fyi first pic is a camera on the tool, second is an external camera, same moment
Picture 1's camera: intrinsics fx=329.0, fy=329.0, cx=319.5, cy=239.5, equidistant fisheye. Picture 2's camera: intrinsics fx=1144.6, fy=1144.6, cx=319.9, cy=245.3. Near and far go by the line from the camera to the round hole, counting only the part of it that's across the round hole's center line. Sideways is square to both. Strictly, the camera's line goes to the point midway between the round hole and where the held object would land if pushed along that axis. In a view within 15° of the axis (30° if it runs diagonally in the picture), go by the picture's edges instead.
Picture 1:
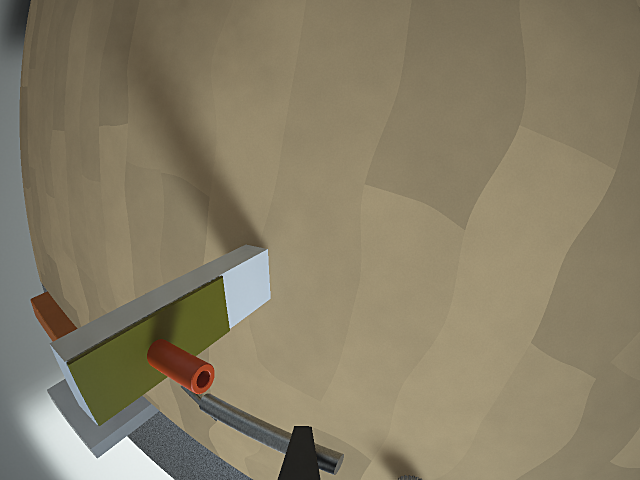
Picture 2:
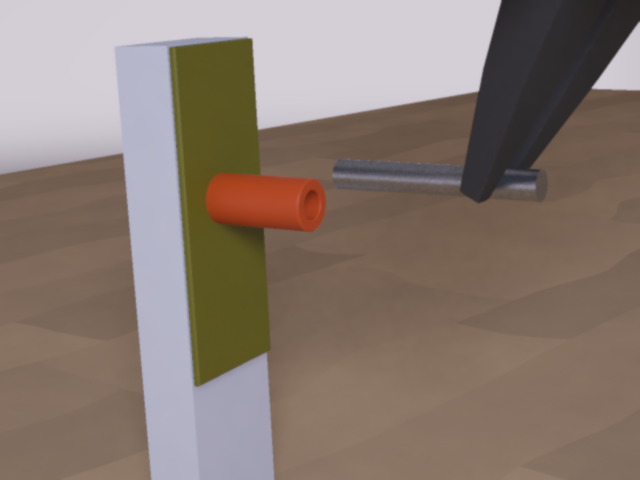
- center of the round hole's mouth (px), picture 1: (203, 379)
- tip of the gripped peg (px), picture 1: (206, 402)
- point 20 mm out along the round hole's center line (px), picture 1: (242, 399)
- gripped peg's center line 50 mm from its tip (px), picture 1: (329, 460)
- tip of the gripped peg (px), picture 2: (340, 174)
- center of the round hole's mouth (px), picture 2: (312, 205)
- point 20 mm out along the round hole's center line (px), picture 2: (380, 210)
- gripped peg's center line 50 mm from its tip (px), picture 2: (527, 185)
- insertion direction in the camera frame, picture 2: [-0.84, -0.08, 0.53]
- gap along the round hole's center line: 9.1 mm
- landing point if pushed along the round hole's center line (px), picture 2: (309, 172)
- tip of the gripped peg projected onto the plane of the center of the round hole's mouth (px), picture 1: (189, 392)

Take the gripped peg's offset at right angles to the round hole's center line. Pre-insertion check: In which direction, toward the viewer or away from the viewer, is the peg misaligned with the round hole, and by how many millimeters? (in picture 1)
Toward the viewer, 4.2 mm

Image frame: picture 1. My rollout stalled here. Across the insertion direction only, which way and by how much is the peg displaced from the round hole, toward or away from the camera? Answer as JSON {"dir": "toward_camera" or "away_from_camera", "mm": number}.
{"dir": "toward_camera", "mm": 4.2}

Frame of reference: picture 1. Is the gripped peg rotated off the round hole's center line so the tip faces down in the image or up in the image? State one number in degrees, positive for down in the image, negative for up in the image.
0

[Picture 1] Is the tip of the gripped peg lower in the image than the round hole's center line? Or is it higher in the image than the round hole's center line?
lower

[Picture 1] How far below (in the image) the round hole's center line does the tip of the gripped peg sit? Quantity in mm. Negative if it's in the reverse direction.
7.6

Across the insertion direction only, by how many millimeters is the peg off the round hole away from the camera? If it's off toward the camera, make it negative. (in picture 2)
-2.4 mm

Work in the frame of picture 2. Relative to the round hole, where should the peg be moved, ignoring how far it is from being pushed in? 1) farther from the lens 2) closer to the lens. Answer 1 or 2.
1
